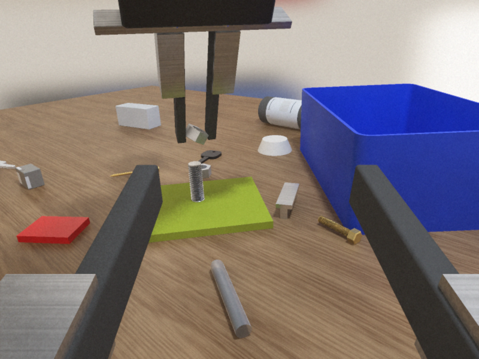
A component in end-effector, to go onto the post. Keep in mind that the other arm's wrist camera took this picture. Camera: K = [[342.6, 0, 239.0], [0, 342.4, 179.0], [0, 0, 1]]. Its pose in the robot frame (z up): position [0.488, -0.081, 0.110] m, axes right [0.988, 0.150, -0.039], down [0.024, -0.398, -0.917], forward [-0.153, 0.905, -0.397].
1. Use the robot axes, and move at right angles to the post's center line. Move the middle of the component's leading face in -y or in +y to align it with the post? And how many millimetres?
-y, 20.9 mm
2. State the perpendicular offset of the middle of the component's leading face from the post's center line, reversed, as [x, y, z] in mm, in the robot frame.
[5.2, -20.9, 0.0]
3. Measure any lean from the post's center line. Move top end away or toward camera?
toward
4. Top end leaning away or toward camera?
away
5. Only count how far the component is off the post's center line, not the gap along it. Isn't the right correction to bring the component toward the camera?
Yes
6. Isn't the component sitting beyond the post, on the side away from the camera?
Yes
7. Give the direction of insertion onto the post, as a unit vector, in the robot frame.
[0.00, 0.00, -1.00]
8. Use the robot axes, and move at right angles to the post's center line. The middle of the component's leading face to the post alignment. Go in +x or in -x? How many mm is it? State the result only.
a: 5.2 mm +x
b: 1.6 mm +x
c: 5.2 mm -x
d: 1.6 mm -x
a
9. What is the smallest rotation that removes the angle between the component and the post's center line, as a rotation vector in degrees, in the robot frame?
[14, -30, 0]
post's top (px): (194, 163)
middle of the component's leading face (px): (193, 139)
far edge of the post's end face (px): (194, 161)
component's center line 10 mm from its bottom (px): (198, 129)
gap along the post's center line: 15.8 mm
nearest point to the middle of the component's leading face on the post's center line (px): (192, 146)
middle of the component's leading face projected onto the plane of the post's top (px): (195, 155)
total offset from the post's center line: 21.6 mm
